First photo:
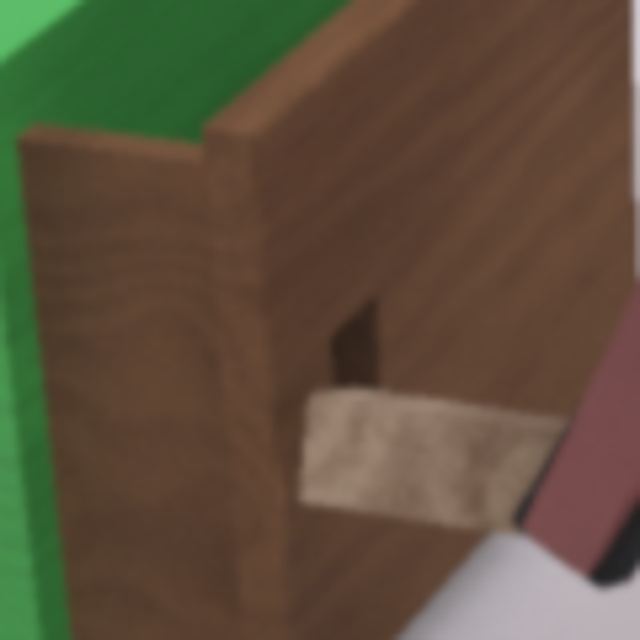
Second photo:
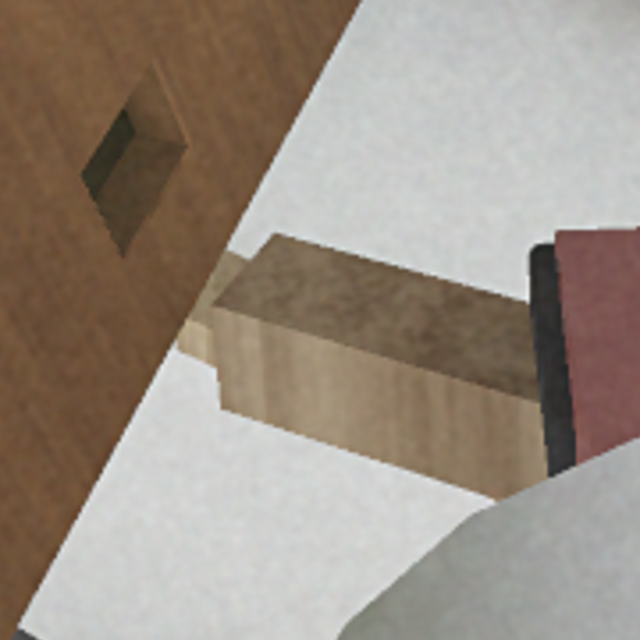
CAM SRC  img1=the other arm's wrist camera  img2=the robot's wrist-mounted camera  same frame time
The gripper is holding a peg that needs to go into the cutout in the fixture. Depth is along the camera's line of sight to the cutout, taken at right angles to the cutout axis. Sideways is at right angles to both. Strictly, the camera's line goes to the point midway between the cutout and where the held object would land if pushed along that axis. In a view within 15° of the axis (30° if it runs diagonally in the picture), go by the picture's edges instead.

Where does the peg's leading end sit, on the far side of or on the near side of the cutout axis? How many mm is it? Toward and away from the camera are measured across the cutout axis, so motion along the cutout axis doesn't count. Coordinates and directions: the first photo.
Near side, 12.8 mm
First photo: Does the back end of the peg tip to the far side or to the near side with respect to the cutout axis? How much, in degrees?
0°
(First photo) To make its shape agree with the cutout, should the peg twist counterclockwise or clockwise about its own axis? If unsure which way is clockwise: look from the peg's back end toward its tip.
Counterclockwise
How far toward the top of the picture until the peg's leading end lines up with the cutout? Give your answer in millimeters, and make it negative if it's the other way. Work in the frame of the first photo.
5.9
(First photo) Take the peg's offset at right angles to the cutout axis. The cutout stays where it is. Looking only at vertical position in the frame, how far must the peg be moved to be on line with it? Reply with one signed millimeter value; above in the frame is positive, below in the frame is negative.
+5.9 mm
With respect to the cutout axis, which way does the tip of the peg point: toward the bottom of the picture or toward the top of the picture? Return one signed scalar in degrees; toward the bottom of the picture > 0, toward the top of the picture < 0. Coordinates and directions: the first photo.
0
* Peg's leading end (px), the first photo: [326, 444]
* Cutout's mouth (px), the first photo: [358, 368]
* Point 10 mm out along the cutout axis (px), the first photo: [478, 385]
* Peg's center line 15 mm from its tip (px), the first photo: [514, 472]
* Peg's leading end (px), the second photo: [247, 319]
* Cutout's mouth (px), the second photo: [139, 159]
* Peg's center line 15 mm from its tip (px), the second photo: [464, 384]
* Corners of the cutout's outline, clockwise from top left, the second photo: [154, 61], [190, 147], [125, 258], [83, 173]
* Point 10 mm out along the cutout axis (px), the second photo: [285, 198]
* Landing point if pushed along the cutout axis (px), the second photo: [196, 303]
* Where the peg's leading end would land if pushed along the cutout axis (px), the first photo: [279, 437]
